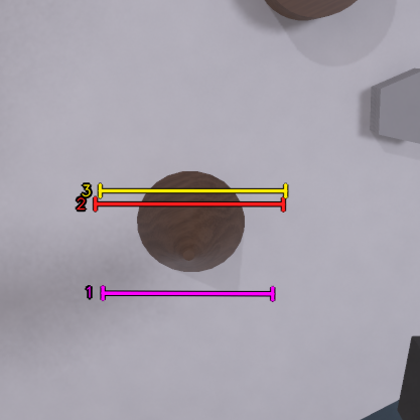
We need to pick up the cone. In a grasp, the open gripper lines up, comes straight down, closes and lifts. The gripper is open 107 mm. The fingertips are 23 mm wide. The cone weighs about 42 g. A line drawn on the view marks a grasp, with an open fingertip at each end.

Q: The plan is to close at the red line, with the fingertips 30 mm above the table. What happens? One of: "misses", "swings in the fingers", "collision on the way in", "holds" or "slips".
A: slips
